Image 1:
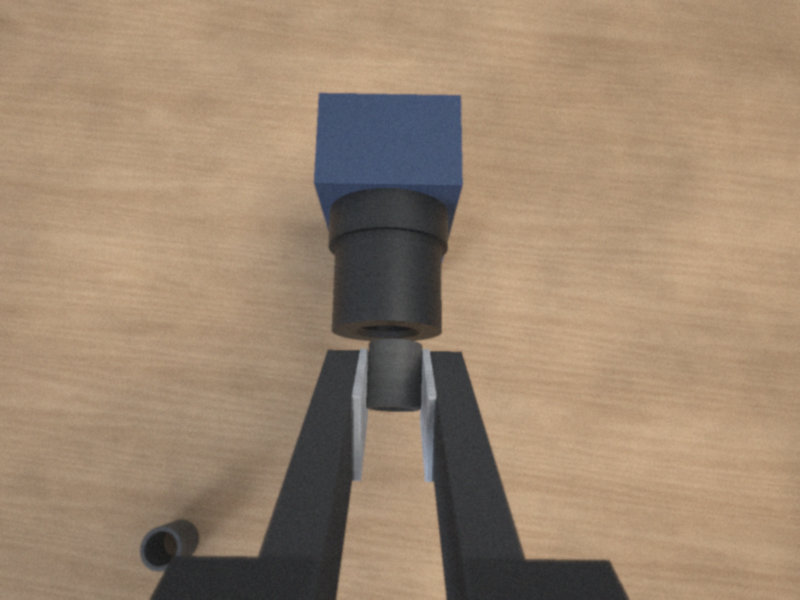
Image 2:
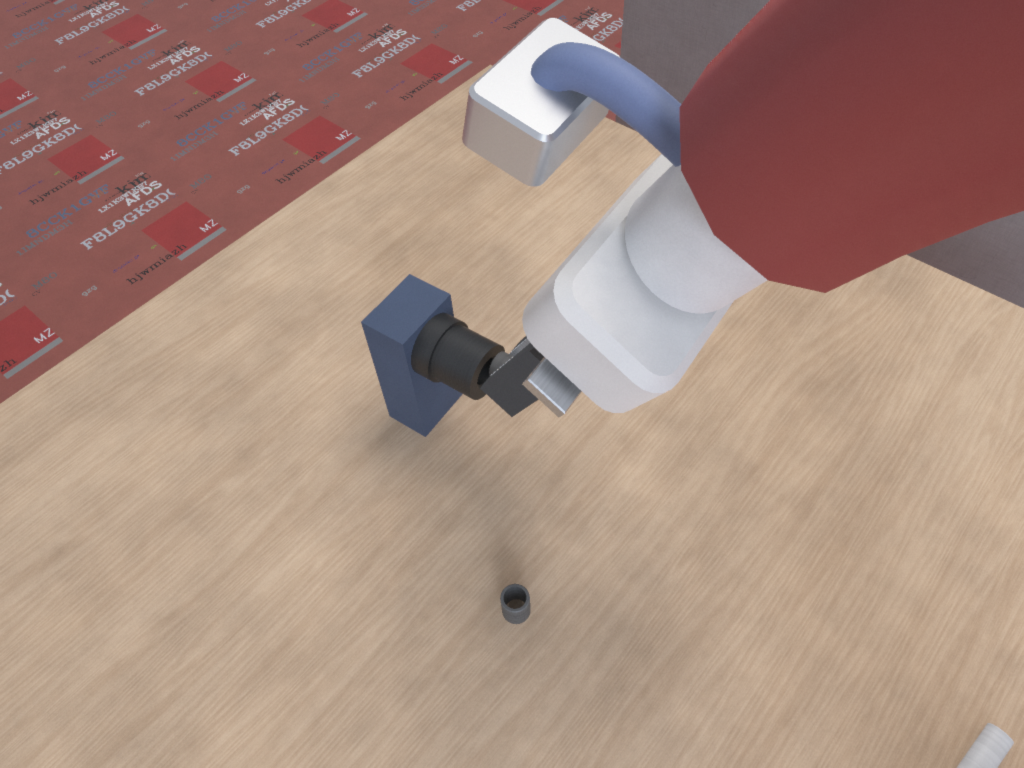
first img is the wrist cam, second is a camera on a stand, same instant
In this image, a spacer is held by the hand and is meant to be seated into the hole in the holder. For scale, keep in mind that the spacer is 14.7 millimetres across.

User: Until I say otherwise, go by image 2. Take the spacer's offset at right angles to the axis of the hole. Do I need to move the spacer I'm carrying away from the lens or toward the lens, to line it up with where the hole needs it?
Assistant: I need to move it away from the lens.
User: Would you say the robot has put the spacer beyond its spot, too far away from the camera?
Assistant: No
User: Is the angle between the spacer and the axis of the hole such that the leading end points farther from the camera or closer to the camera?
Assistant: farther
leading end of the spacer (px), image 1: (395, 345)
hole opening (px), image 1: (386, 332)
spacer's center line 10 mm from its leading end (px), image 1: (394, 381)
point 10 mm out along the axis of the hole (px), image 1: (386, 367)
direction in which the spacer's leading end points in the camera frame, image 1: [0.03, -0.96, 0.29]
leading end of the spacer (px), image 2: (497, 364)
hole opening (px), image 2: (487, 372)
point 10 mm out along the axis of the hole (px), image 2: (503, 381)
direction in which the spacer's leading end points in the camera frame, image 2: [-0.81, -0.42, 0.41]
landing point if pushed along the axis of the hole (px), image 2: (489, 360)
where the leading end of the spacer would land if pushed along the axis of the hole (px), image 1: (395, 326)
